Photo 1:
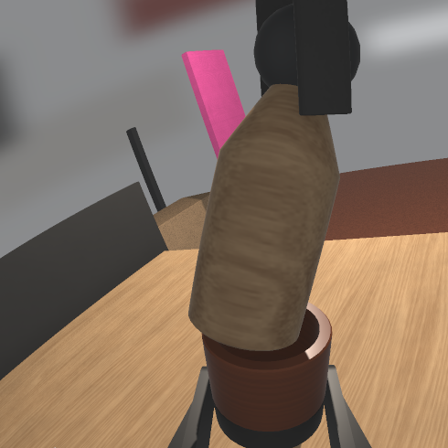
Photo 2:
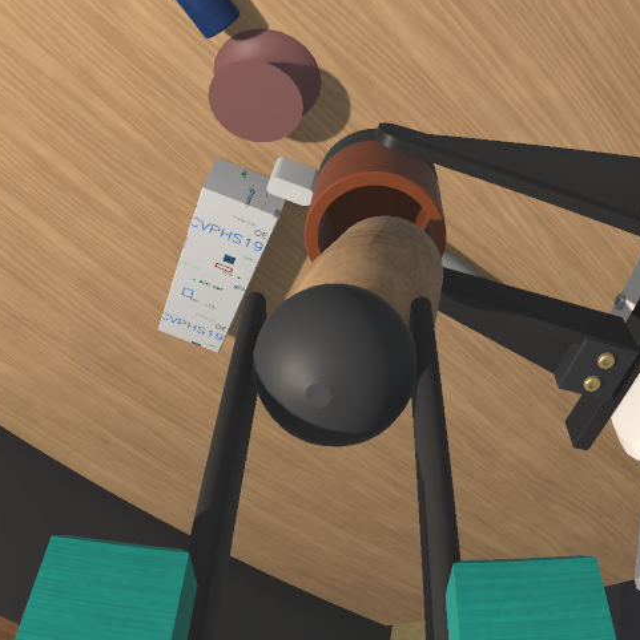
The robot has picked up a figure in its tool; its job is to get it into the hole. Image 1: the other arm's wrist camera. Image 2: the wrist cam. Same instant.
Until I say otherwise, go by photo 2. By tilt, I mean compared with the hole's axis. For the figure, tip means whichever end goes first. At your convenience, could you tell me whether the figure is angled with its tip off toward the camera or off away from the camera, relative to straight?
Away

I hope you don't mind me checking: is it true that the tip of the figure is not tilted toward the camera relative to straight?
Yes

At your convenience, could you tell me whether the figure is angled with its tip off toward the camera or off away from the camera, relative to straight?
Away

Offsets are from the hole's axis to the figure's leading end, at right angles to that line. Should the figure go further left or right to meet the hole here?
left

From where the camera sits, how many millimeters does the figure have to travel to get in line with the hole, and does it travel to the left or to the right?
2 mm, to the left

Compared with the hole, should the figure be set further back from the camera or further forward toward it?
Further forward

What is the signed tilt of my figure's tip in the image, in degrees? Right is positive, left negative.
6.7°

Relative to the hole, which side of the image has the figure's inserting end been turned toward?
Right

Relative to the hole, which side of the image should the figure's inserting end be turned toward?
Left
